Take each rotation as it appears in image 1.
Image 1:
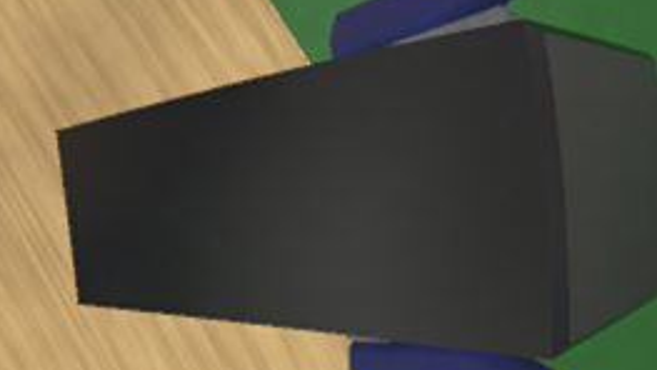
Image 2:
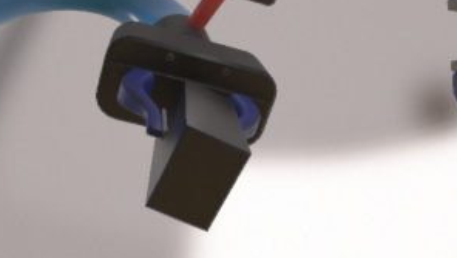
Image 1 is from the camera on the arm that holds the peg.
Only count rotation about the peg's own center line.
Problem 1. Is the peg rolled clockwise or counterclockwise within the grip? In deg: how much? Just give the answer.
Counterclockwise, 10 deg

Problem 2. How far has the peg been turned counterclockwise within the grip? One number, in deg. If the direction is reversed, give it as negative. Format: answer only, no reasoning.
+10

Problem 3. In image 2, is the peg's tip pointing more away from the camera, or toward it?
Toward
